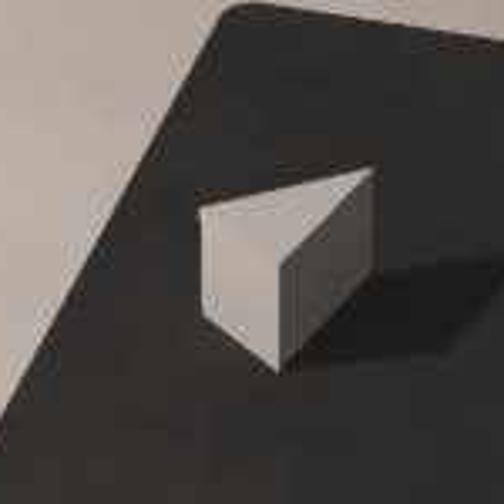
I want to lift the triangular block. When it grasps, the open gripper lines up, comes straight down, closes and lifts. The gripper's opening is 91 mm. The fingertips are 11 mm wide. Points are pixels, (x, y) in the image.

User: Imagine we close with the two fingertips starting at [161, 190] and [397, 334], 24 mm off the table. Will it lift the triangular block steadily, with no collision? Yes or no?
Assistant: Yes
